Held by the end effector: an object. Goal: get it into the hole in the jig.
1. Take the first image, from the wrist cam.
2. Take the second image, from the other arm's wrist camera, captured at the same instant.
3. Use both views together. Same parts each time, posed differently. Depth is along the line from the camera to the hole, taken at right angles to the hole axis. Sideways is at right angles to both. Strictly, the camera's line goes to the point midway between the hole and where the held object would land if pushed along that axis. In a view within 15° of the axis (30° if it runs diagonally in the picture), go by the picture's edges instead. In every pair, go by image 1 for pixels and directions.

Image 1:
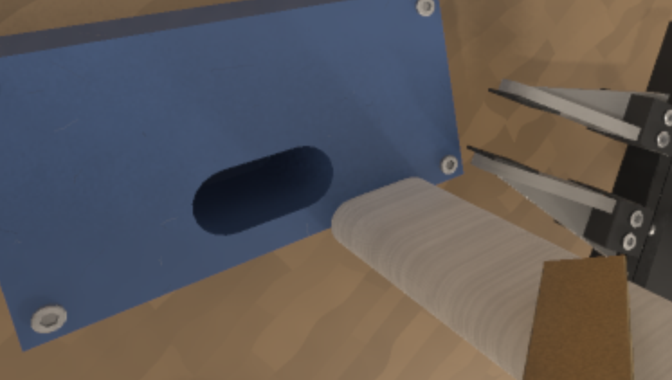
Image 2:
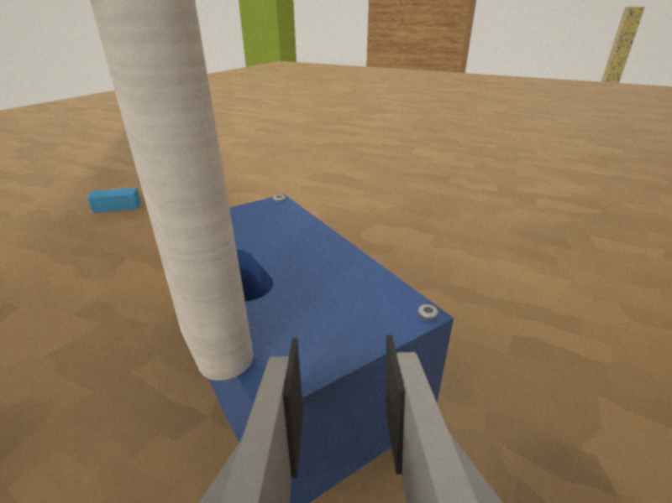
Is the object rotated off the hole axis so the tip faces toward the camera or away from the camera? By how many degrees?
Away, 1.1 degrees
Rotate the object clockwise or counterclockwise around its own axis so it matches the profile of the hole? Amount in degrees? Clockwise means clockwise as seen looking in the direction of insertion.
0.0 degrees
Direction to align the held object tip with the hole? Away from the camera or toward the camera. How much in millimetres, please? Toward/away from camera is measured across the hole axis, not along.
Toward, 32 mm
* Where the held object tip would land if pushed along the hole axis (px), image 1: (381, 208)

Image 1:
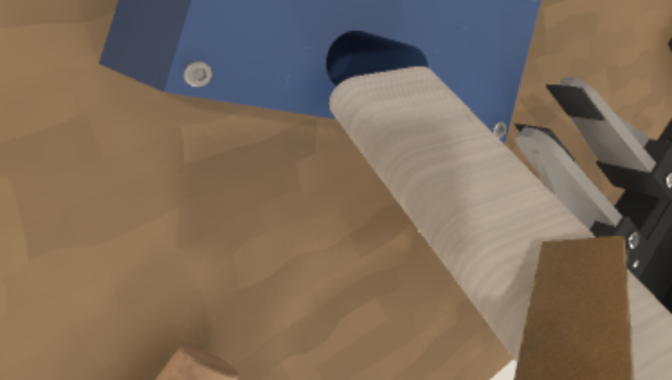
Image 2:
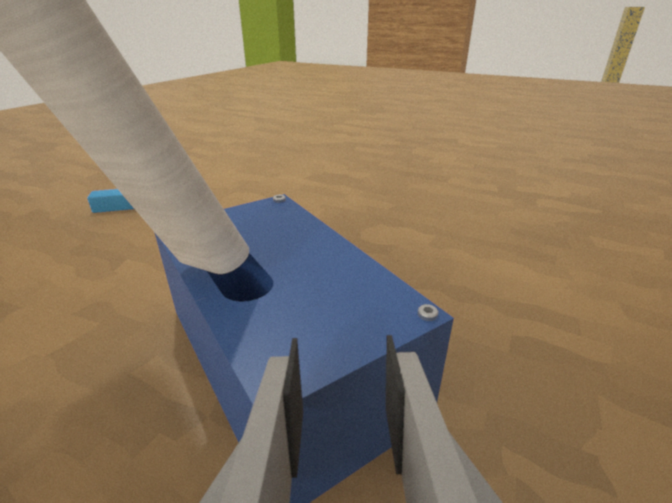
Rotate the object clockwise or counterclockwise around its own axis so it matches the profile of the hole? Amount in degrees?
Clockwise, 23.6 degrees
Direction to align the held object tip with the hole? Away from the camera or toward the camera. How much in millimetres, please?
Away, 3 mm
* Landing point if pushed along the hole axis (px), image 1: (367, 87)

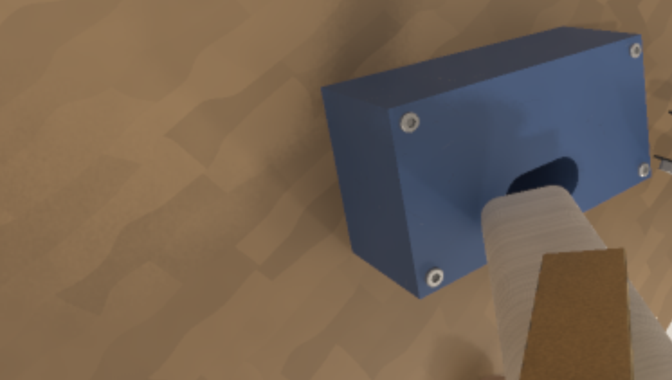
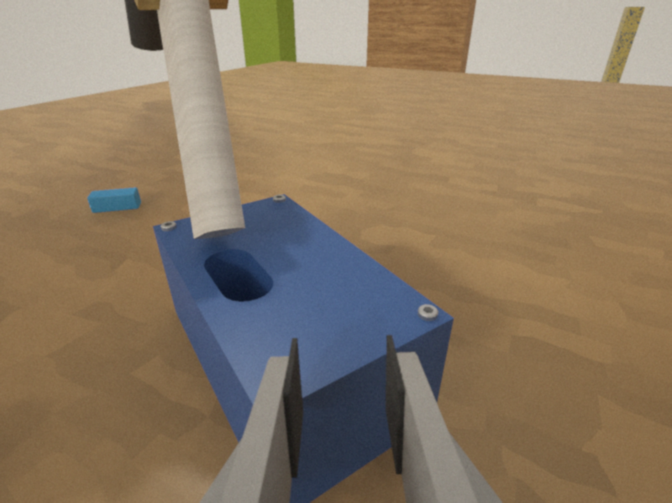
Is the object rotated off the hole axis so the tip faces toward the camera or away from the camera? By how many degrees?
Away, 30.6 degrees
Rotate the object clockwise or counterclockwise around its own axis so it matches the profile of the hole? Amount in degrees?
0.0 degrees
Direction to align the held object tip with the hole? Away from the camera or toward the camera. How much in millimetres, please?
Away, 12 mm
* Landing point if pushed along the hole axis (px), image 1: (510, 204)

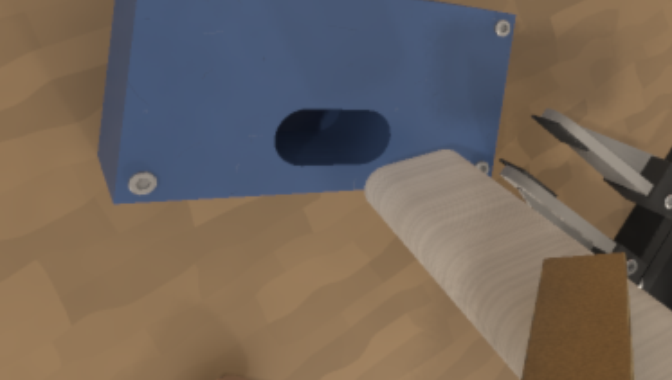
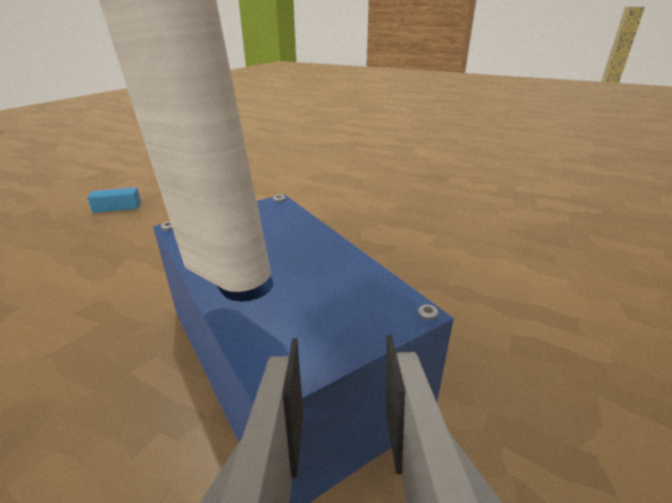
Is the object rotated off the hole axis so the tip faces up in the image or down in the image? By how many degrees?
Up, 2.3 degrees
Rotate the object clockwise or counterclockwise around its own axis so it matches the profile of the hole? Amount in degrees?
Clockwise, 16.2 degrees
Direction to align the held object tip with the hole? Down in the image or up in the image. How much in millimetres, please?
Up, 13 mm
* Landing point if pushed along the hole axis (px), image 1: (393, 163)

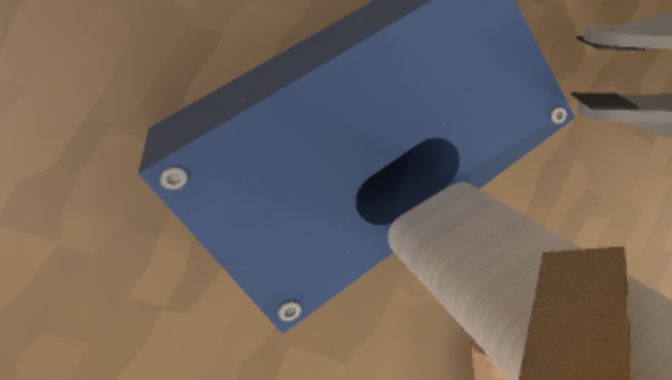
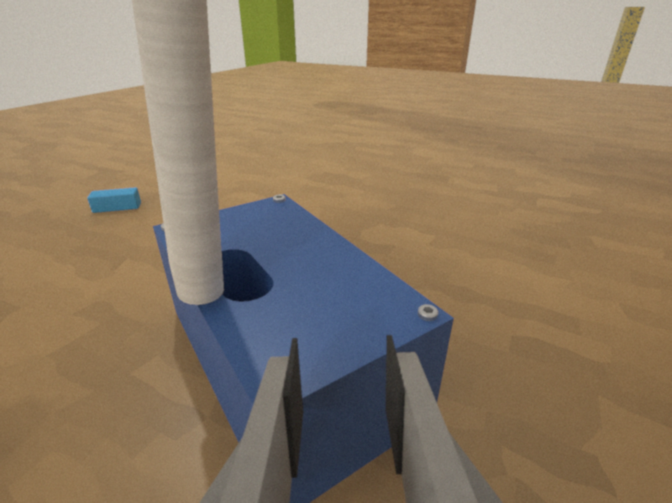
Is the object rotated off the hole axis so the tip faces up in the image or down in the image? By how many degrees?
Down, 5.9 degrees
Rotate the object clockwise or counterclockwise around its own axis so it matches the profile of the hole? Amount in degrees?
Counterclockwise, 6.8 degrees
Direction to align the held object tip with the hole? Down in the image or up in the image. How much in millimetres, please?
Up, 12 mm
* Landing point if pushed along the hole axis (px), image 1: (431, 213)
